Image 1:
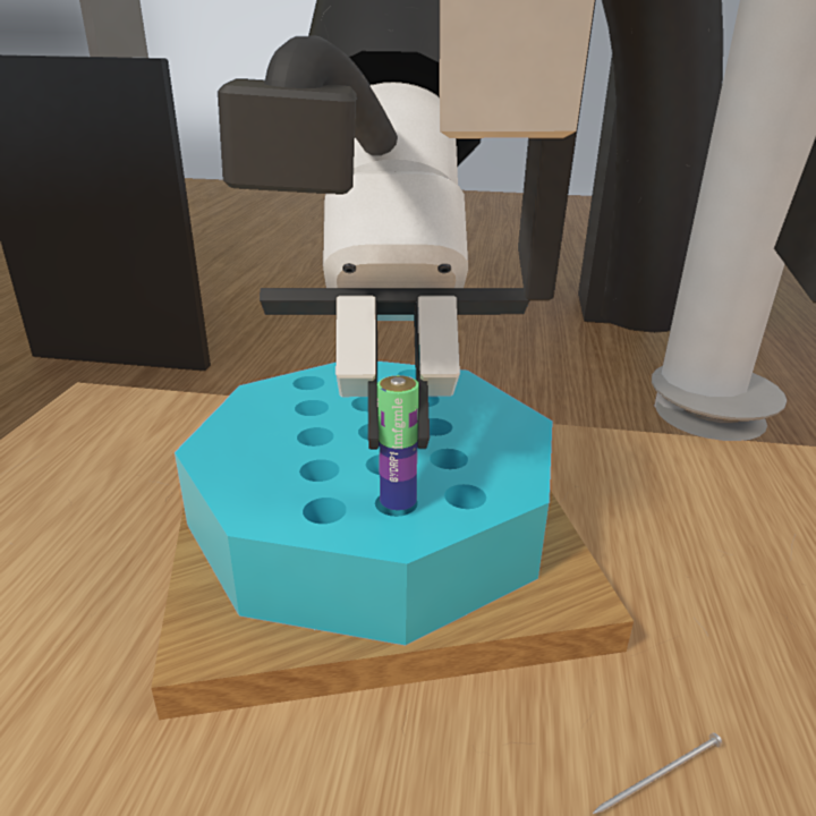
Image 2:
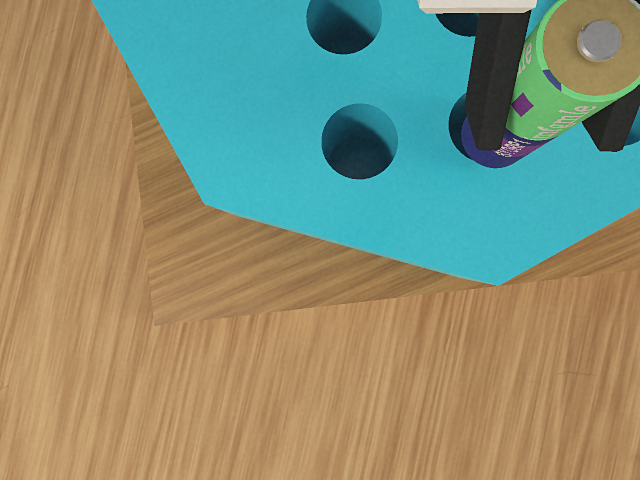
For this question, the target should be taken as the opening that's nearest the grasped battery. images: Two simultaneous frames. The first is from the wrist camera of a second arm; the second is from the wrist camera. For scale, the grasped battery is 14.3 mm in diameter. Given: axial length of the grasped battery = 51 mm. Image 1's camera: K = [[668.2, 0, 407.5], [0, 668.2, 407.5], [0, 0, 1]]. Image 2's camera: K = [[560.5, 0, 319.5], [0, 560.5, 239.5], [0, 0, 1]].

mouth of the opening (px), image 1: [396, 503]
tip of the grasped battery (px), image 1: [398, 499]
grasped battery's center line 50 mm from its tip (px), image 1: [398, 383]
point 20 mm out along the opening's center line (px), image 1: [396, 460]
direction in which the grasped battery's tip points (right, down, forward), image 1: [0.00, 0.88, 0.47]
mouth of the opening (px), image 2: [487, 124]
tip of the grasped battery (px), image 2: [495, 134]
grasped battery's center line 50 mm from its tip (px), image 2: [597, 43]
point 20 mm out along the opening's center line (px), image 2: [514, 98]
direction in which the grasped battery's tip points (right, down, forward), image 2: [0.06, 0.04, 1.00]
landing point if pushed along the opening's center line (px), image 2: [490, 138]
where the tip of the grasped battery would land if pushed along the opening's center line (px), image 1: [398, 508]
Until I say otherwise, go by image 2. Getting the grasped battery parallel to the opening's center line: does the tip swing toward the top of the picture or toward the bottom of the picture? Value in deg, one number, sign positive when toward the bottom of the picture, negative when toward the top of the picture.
0
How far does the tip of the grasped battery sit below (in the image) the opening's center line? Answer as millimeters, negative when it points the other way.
+3.1
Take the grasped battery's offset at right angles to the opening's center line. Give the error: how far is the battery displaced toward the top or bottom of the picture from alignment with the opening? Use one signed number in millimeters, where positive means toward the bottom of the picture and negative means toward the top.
+3.1 mm
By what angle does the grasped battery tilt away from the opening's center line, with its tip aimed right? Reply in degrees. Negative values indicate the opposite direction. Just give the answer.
+1
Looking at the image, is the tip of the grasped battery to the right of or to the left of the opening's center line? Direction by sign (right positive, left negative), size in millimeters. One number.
+0.6
